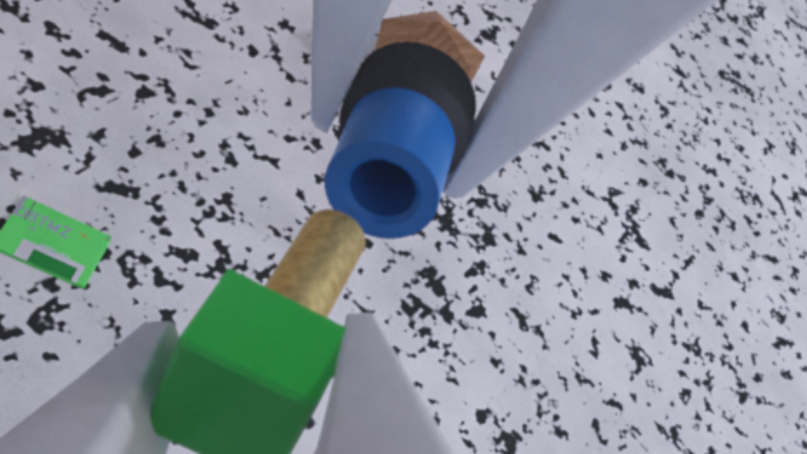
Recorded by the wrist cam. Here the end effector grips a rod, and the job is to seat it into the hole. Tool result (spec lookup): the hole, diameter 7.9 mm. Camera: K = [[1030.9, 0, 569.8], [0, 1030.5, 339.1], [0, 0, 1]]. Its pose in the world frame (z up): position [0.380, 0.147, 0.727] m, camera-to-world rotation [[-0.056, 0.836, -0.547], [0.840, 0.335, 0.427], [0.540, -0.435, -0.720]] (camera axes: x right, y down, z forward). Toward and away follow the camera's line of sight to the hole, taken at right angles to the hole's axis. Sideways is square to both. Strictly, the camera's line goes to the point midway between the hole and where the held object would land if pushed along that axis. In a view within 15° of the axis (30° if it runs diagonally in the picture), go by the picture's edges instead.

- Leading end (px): (334, 236)
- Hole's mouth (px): (381, 191)
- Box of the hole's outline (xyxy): [348, 162, 415, 219]
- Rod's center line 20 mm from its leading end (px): (269, 346)
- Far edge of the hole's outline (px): (372, 216)
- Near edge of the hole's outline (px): (391, 165)
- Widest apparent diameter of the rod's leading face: 64 px
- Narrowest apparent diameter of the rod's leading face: 49 px
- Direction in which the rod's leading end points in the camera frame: [0.13, -0.60, 0.79]
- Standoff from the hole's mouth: 0.0084 m
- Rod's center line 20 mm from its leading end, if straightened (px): (286, 356)
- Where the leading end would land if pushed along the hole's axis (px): (351, 194)
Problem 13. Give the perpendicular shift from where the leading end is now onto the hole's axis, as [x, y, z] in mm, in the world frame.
[-0.1, 2.7, 2.5]
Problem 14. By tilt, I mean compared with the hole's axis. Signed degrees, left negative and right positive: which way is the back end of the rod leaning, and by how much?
-5.3°
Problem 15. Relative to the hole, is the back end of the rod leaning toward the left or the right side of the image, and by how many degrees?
Toward the left side, 5.3 degrees
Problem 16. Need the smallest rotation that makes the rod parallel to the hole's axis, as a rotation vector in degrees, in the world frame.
[-1, 1, 5]
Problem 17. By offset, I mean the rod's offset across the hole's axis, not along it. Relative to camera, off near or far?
Far
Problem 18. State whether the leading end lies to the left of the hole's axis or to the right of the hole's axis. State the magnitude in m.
Left, 0.0031 m
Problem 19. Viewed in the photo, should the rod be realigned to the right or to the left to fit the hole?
Right
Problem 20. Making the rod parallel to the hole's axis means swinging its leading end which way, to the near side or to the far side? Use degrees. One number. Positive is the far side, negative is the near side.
-1.5
